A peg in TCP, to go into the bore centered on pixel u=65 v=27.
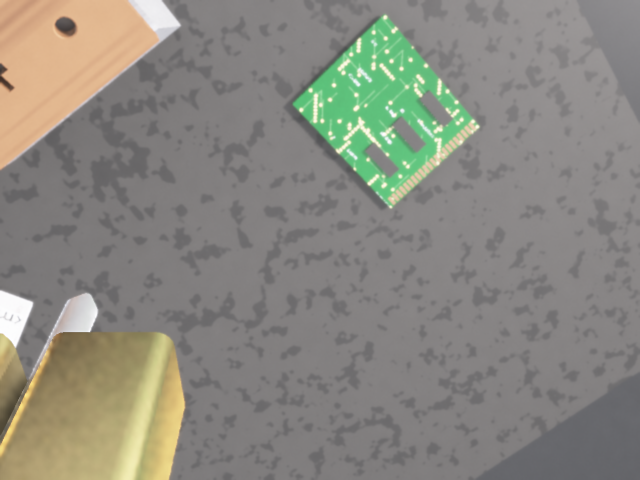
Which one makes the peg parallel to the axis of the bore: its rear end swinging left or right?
right

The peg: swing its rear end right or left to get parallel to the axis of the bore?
right

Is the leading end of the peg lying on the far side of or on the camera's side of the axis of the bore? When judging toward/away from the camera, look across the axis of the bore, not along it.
far side

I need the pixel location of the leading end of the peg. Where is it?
(87, 297)

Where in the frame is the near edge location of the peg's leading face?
(86, 293)

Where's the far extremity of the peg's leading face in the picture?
(87, 300)

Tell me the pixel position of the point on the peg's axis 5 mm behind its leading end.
(75, 321)

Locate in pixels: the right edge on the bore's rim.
(76, 28)

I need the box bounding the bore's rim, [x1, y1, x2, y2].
[54, 17, 76, 38]

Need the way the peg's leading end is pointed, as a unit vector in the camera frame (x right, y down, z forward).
[0.00, -0.57, 0.82]

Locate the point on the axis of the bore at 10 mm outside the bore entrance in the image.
(66, 42)

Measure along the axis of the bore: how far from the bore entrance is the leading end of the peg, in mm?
86 mm

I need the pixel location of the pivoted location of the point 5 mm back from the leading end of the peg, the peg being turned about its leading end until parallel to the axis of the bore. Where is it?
(88, 320)

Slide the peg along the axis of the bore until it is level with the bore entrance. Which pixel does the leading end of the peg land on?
(71, 70)
